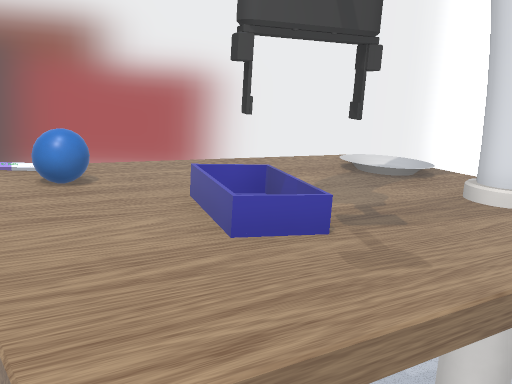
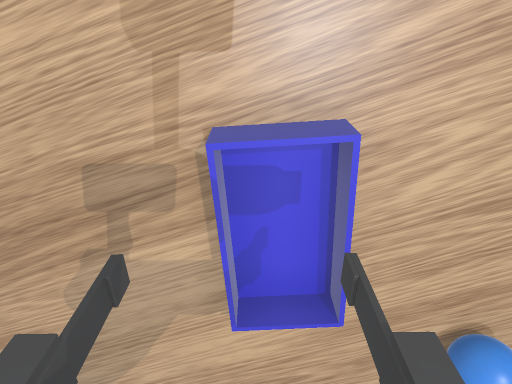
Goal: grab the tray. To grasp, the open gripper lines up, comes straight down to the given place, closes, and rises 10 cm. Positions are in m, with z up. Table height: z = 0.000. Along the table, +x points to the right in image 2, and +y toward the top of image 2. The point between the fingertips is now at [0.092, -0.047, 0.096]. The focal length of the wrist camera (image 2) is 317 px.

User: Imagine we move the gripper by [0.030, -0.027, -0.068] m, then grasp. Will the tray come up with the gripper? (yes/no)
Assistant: yes

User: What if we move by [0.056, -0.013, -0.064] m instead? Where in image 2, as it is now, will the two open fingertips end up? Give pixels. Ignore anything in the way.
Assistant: [253, 217] and [402, 216]

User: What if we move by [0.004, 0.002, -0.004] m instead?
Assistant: [137, 257] and [348, 256]
